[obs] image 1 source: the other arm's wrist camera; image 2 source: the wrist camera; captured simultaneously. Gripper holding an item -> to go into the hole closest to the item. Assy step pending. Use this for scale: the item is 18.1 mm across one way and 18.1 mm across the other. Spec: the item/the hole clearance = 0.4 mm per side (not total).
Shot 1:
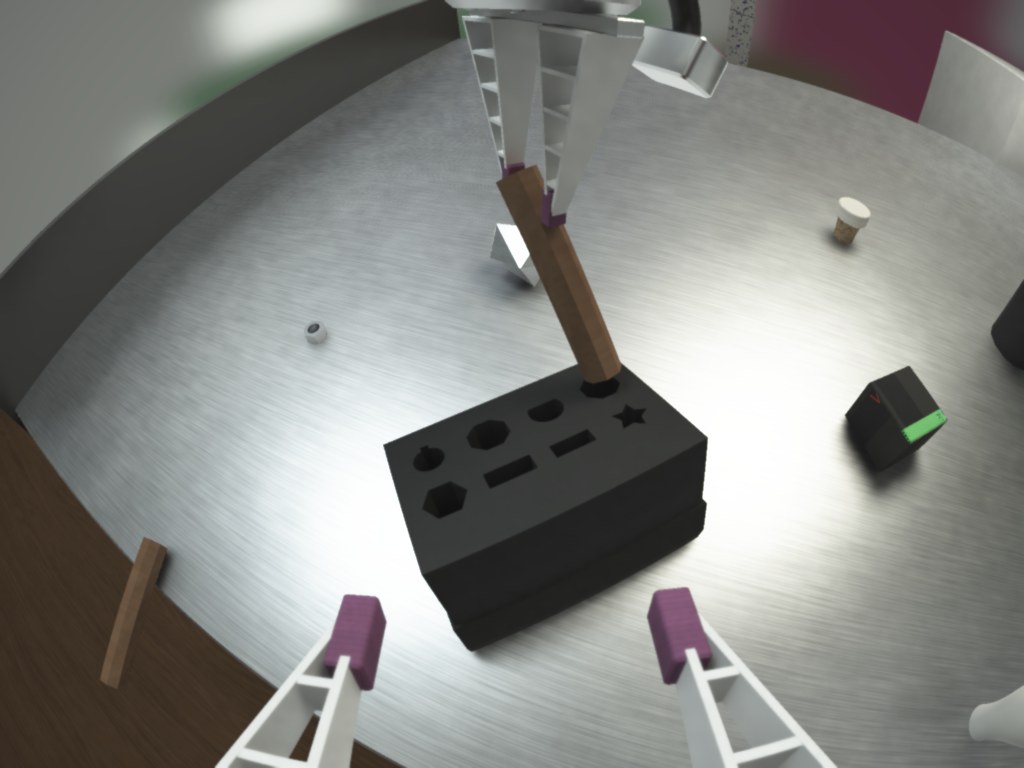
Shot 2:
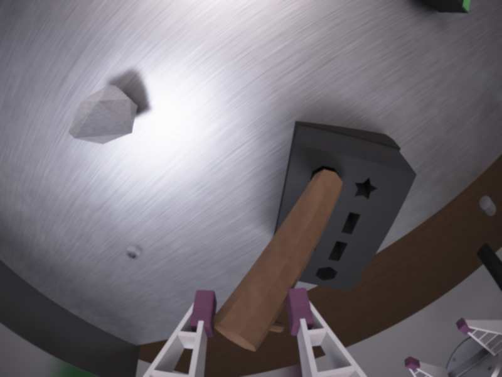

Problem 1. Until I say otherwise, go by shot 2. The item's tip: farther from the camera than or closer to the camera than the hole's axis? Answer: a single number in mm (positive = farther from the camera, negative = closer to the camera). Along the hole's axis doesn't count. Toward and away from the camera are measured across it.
-1.8
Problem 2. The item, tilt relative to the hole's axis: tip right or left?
Right
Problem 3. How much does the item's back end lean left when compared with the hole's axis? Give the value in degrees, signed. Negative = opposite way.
18
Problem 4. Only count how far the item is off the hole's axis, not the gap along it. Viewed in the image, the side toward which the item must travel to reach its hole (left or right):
Left
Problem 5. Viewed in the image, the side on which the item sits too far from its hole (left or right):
Right
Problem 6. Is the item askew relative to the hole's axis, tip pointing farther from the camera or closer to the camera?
Closer
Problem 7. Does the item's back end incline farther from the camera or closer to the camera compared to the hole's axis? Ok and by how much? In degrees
Farther, 3°
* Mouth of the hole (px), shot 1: (599, 386)
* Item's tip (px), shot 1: (603, 372)
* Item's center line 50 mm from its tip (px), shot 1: (564, 279)
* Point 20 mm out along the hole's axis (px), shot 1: (595, 352)
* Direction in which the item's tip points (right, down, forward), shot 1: [0.41, 0.84, 0.36]
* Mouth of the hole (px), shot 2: (325, 179)
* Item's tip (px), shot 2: (327, 183)
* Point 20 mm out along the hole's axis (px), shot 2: (325, 196)
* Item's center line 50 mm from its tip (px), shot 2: (296, 239)
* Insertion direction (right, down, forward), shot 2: [0.26, -0.51, 0.82]
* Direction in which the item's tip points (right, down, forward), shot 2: [0.52, -0.54, 0.66]
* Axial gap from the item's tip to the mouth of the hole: 8.0 mm
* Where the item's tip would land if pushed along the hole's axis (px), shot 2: (327, 177)
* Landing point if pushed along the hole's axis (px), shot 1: (604, 385)
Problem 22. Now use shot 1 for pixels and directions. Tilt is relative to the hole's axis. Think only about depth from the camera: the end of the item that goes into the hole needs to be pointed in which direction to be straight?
Away from the camera
